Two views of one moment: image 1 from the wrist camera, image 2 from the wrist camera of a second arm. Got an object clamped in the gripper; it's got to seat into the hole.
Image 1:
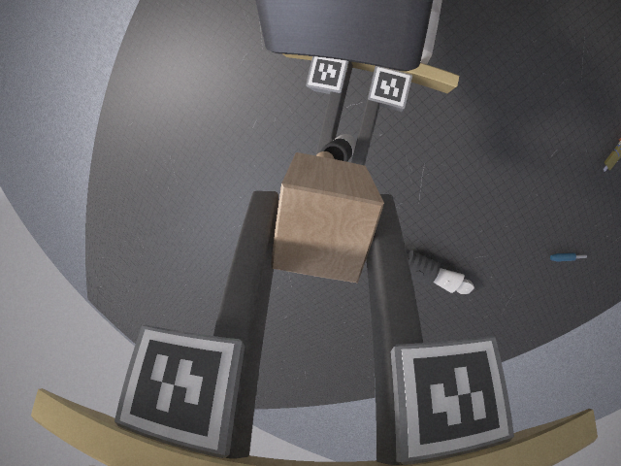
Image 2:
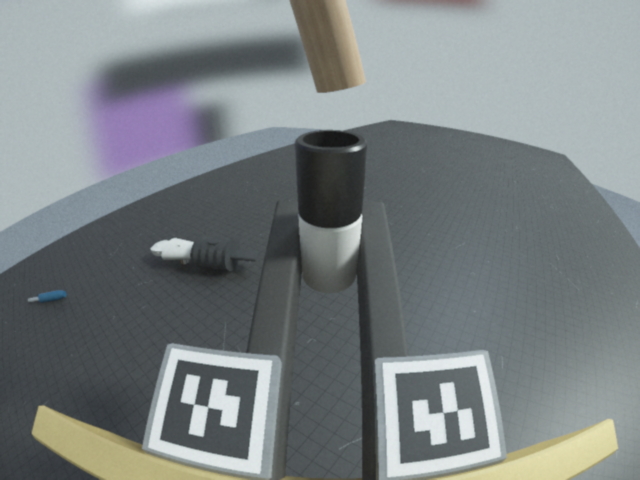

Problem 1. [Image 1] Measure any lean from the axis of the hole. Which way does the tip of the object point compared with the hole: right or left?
Left
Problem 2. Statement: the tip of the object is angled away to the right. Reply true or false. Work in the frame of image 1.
false
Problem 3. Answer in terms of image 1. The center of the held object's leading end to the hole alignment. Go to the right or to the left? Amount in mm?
right, 1.5 mm
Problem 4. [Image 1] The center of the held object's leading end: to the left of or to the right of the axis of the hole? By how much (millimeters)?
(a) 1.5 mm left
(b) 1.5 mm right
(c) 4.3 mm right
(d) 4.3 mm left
a
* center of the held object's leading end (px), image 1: [324, 161]
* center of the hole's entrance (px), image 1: [333, 156]
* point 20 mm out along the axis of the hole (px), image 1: [320, 168]
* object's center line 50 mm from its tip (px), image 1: [323, 217]
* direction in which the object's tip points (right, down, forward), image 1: [0.05, -0.48, 0.88]
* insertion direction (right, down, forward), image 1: [0.29, -0.45, 0.84]
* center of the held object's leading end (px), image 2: [341, 86]
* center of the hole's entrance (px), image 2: [330, 138]
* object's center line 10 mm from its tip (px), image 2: [324, 23]
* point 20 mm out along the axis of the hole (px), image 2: [331, 12]
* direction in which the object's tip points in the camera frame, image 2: [0.25, 0.75, 0.61]
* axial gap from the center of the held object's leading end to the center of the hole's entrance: 8.5 mm
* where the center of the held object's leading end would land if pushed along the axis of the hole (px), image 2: [340, 138]
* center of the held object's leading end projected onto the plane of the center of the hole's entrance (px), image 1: [329, 156]
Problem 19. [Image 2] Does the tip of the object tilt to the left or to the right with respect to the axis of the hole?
right
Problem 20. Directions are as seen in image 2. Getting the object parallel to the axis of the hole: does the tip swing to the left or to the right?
left
